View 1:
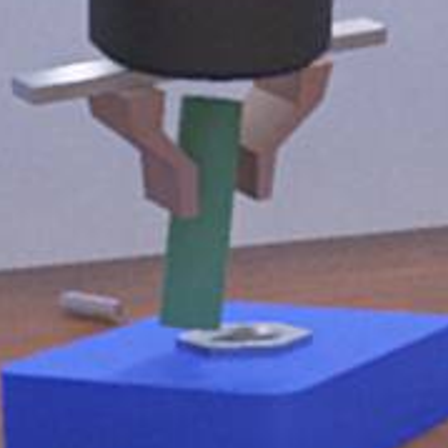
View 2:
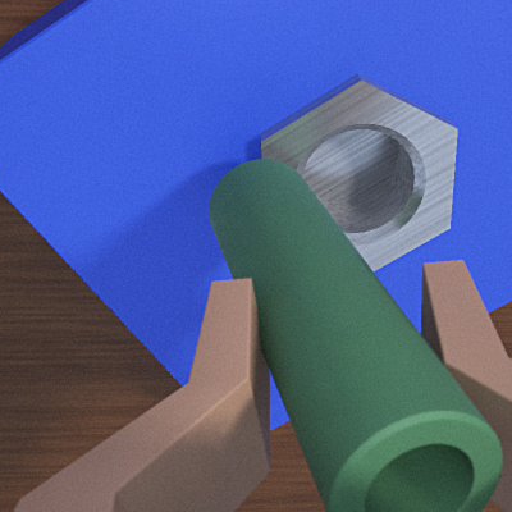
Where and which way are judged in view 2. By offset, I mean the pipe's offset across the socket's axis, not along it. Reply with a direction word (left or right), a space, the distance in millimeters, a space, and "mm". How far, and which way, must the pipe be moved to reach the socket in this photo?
right 20.4 mm
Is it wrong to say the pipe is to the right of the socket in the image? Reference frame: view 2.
Yes
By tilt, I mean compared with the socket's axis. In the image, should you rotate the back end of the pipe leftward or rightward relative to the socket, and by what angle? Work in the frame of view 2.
Leftward, 10°
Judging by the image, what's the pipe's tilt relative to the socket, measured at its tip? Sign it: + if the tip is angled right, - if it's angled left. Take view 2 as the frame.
-10°
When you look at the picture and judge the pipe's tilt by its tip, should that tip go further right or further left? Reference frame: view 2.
The tip should go further right.
